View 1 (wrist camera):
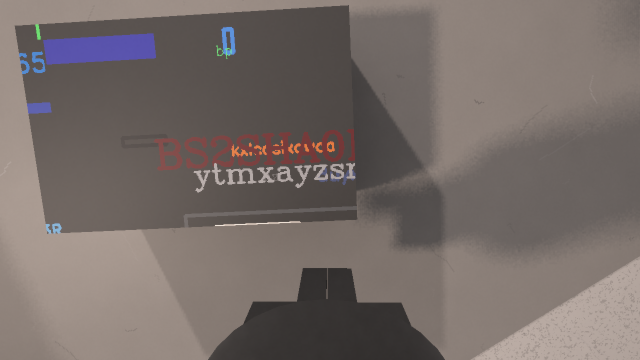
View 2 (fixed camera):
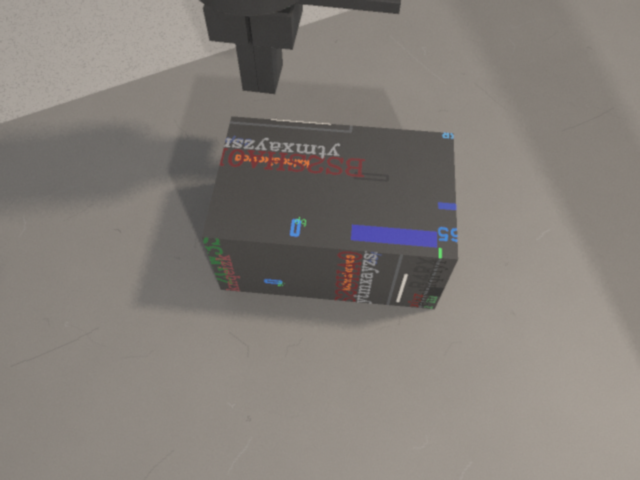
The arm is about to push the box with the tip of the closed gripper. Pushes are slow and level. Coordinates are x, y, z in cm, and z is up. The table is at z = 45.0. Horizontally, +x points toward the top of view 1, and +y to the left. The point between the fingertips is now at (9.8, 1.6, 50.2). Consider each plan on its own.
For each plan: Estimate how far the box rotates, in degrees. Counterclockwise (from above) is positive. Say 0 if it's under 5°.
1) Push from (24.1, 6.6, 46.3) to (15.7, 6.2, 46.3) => 0
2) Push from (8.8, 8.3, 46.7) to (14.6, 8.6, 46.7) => -12
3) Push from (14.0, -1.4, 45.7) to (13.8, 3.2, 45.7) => -10
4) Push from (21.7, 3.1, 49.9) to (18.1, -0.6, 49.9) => -18
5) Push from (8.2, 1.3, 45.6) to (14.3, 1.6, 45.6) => 21
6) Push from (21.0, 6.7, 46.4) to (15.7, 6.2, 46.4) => 0
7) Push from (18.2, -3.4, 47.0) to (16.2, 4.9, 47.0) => 0
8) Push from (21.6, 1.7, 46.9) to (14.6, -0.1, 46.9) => -44
